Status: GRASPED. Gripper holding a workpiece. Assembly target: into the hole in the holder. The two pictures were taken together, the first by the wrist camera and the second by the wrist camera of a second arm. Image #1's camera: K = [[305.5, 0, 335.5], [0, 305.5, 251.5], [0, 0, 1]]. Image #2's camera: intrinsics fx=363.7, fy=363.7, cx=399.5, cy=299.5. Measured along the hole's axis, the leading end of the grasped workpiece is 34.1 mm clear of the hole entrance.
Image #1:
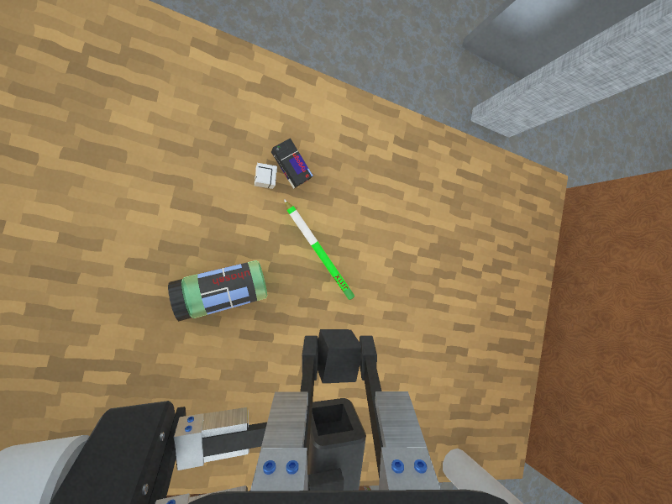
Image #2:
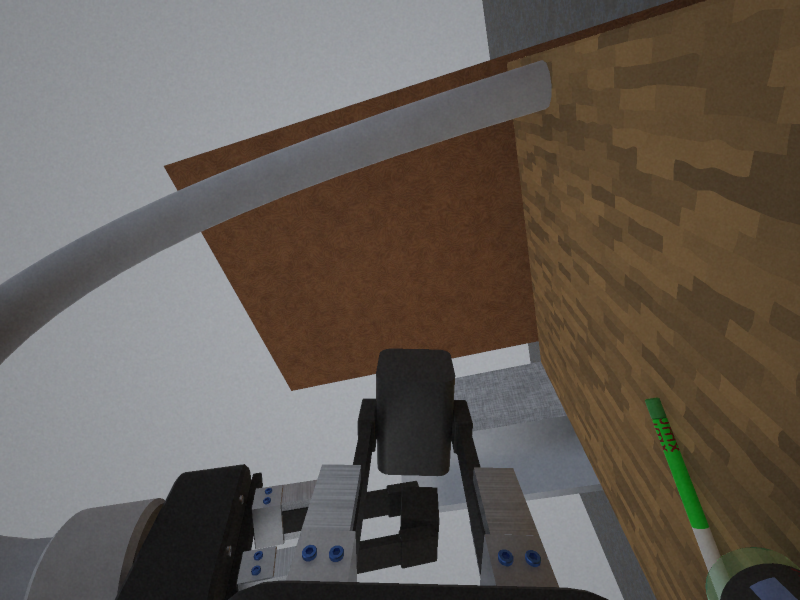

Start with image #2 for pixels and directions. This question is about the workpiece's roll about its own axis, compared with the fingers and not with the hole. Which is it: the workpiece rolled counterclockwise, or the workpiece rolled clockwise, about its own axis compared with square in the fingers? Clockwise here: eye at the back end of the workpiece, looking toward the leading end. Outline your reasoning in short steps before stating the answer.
Across its leading end, its midline runs from (402, 501) to (437, 502)
Square in the fingers, that would run from (402, 505) to (436, 498)
So it's rolled about 16° counterclockwise
=> counterclockwise
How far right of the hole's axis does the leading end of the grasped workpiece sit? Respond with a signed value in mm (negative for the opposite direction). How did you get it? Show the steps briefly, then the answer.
Leading end at (419, 502), hole at (415, 455)
Gap along the axis ≈ 34.1 mm
Pushed straight in, it lands at (421, 455)
Its miss has a component of 6.0 px right
Scale that way ≈ 1.75 px/mm
Offset = 6.0 / 1.75 = 3.4 mm
=> +3.4
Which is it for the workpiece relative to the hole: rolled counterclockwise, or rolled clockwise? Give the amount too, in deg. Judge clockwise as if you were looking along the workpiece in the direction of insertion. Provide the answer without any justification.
1° counterclockwise
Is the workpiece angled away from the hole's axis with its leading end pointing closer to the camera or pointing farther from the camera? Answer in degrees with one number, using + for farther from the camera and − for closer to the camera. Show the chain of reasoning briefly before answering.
Leading end at (419, 502)
20 mm back along its center line: (418, 524)
If it were straight, that would be at (418, 527)
The difference has a component of 2.4 px farther from the camera
At about 1.45 px/mm, that's 2.4 / 1.45 = 1.7 mm
Its back end leans asin(1.7 / 20) = 5° that way, so its leading end points closer to the camera
=> -5
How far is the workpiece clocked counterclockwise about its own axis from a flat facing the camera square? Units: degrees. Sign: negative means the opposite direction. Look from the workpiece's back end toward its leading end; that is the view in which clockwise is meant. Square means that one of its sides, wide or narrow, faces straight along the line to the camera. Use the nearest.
-2
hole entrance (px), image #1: (331, 418)
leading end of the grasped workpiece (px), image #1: (334, 372)
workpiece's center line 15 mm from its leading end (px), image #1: (338, 352)
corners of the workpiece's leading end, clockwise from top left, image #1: (315, 362), (344, 362), (354, 382), (322, 383)
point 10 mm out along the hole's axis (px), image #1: (332, 406)
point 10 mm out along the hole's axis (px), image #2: (414, 469)
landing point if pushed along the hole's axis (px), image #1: (330, 414)
